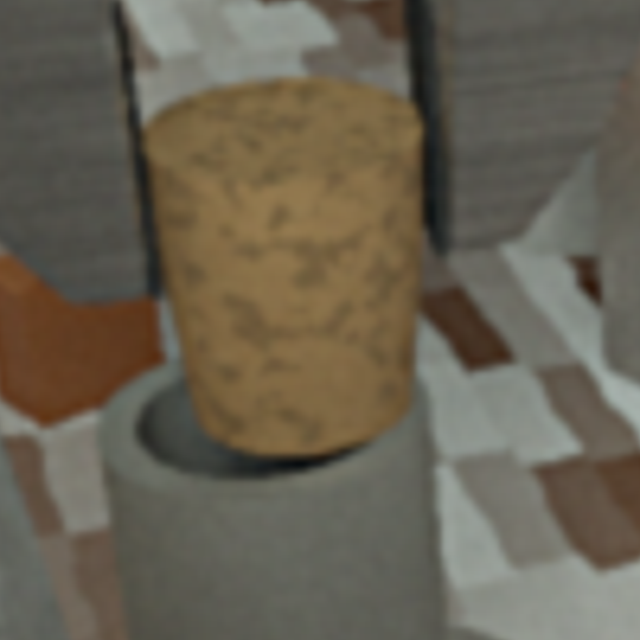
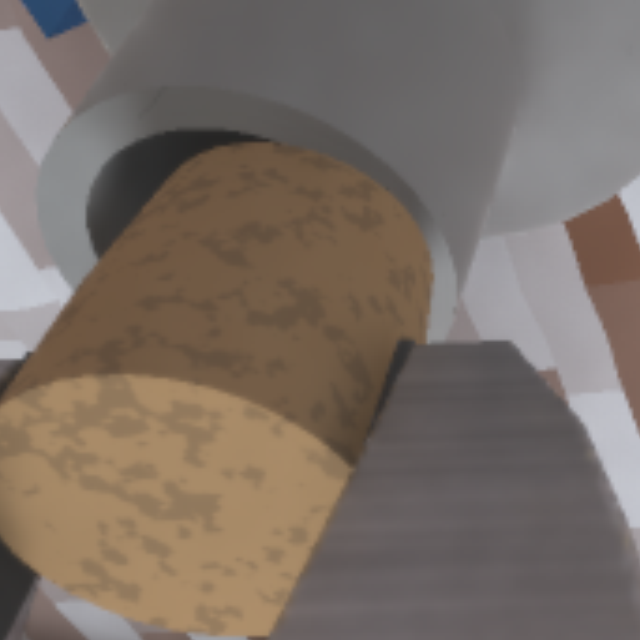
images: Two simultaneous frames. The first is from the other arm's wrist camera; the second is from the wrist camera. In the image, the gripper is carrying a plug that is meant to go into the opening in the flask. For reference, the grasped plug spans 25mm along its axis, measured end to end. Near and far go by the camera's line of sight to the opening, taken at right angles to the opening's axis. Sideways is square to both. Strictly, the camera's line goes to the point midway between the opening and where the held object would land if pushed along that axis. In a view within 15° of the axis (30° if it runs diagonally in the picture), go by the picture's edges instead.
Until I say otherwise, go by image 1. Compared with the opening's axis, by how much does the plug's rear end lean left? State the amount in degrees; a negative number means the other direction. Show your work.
Leading end at [304, 400]
20 mm back along its center line: [287, 187]
If it were straight, that would be at [282, 188]
The difference has a component of 5.3 px right
At about 12.42 px/mm, that's 5.3 / 12.42 = 0.4 mm
Its rear end leans asin(0.4 / 20) = 1° that way, so its leading end points left
=> -1
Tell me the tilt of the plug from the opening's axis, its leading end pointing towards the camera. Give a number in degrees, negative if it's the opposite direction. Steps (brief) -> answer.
If it were straight, the plug would be seen about 61° from end-on
It's seen about 61° from end-on
Its rear end leans 61 - 61 = 0°
=> 0
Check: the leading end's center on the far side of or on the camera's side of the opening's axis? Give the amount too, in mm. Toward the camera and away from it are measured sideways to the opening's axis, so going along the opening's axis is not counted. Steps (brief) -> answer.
Image 1: leading end at [304, 400], opening at [265, 414]
Image 2: leading end at [297, 254], opening at [253, 260]
Let g be the gap along the axis, d the offset away from image 1's camera, and s the offset to the right in image 1
s ≈ 3.4 mm
In image 1 it looks 0.7 mm out along the axis: 0.88 g + 0.48 d = 0.7
In image 2 it looks -1.7 mm out along the axis: 0.69 g - 0.61 d - 0.39 s = -1.7
Solving: g = 0.3 mm, d = 0.9 mm
=> 0.9 mm to the far side
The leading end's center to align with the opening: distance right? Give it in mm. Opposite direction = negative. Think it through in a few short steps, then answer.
Leading end at [304, 400], opening at [265, 414]
Gap along the axis ≈ 0.3 mm
Pushed straight in, it lands at [305, 404]
Its miss has a component of 40.3 px right
Scale that way ≈ 11.92 px/mm
Offset = 40.3 / 11.92 = 3.4 mm
=> -3.4
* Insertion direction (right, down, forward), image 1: [0.00, 0.89, 0.46]
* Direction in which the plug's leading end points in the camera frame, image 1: [-0.02, 0.89, 0.46]
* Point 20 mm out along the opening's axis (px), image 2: [154, 459]
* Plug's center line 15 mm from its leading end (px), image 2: [235, 399]
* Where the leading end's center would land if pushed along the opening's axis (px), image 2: [298, 251]
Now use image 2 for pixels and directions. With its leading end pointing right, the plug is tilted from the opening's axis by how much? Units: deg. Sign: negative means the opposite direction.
-1
